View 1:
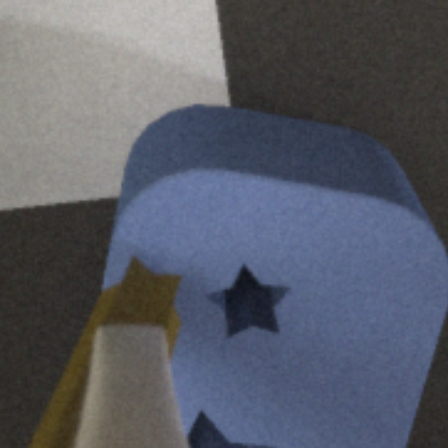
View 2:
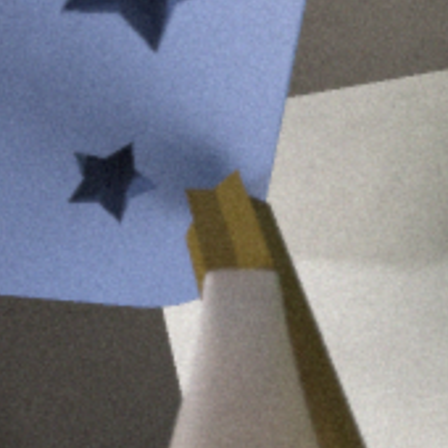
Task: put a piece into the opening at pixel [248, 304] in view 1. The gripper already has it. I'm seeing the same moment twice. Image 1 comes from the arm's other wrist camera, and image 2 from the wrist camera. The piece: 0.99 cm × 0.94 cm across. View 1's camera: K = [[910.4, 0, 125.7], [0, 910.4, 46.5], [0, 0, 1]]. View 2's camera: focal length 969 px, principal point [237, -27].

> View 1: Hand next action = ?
Swing the piece's rear end 7° to the right and 3° further from the camera, pivoting on its leading end. Roll it 9° clockwise, as seen from its rear end. Shift the piece 12 mm to the right and 3 mm further from the camera. Then guide it straight in.
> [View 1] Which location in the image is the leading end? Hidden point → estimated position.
[147, 292]
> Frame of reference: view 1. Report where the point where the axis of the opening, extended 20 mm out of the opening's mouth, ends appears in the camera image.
[260, 415]
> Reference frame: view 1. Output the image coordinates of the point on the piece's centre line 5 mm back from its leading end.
[139, 314]
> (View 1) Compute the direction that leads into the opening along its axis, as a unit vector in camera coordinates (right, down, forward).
[0.07, -0.27, 0.96]
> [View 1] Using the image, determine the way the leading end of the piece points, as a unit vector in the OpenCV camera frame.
[0.20, -0.22, 0.95]
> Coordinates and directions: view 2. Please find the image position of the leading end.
[222, 205]
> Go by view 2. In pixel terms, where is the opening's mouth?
[110, 181]
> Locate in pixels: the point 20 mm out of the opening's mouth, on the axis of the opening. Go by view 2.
[99, 299]
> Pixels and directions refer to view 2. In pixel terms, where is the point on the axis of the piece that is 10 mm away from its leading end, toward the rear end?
[240, 264]
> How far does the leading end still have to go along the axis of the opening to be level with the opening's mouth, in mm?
2 mm
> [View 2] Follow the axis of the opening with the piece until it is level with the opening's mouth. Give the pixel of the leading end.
[220, 195]
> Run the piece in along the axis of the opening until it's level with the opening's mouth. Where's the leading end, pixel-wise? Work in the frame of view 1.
[147, 283]
